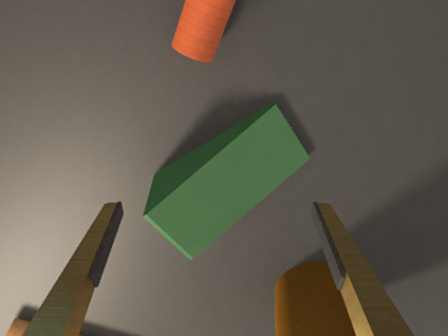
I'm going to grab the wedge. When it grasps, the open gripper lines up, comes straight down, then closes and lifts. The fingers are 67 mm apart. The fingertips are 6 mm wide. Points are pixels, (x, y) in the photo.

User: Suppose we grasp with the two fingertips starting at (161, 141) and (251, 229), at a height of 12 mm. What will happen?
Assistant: It's held firmly, and lifts cleanly.
